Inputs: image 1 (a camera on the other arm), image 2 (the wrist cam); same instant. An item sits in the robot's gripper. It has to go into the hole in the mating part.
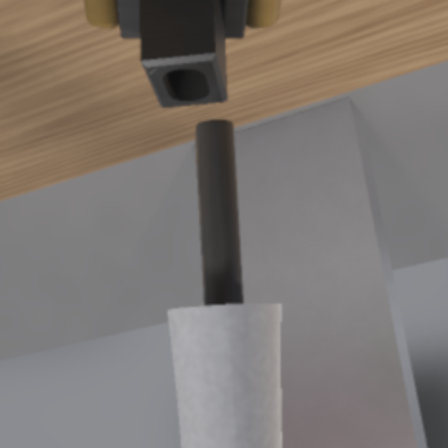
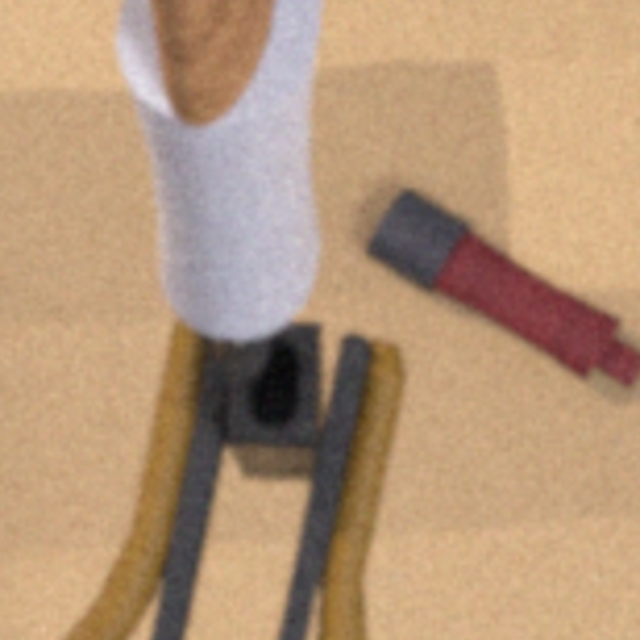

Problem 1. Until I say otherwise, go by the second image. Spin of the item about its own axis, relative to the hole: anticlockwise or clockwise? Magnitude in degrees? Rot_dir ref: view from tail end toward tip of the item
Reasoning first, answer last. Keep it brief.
Across its tip, its midline runs from [223, 334] to [270, 344]
Matched to the hole, that would run from [223, 338] to [270, 340]
So it's rolled about 10° clockwise
So: 10° clockwise
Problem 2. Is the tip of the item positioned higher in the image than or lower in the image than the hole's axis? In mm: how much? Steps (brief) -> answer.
Tip at [246, 339], hole at [274, 382]
Gap along the axis ≈ 3.0 mm
Pushed straight in, it lands at [248, 345]
Its miss has a component of 37.1 px toward the top of the picture
Scale that way ≈ 13.86 px/mm
Offset = 37.1 / 13.86 = 2.7 mm
So: 2.7 mm higher
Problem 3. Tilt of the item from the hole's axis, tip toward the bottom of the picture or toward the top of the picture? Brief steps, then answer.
Tip at [246, 339]
30 mm back along its center line: [232, 169]
If it were straight, that would be at [223, 257]
The difference has a component of 89.3 px toward the top of the picture
At about 17.15 px/mm, that's 89.3 / 17.15 = 5.2 mm
Its tail end leans asin(5.2 / 30) = 10° that way, so its tip points toward the bottom of the picture
So: Down
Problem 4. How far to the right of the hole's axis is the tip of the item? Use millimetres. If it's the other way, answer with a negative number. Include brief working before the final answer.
Tip at [246, 339], hole at [274, 382]
Gap along the axis ≈ 3.0 mm
Pushed straight in, it lands at [248, 345]
Its miss has a component of 25.2 px to the left
Scale that way ≈ 13.9 px/mm
Offset = 25.2 / 13.9 = 1.8 mm
So: -1.8
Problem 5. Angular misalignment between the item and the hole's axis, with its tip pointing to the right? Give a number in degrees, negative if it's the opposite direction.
-1
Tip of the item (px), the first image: [213, 127]
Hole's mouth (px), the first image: [186, 85]
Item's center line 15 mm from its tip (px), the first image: [223, 294]
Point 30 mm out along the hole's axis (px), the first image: [198, 429]
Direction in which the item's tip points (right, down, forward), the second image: [0.05, 0.27, 0.96]
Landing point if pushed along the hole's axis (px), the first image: [212, 96]
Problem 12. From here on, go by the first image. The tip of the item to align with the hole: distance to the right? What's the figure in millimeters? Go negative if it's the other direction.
-2.3
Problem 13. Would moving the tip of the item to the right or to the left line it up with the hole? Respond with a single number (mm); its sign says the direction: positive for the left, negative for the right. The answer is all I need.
2.3
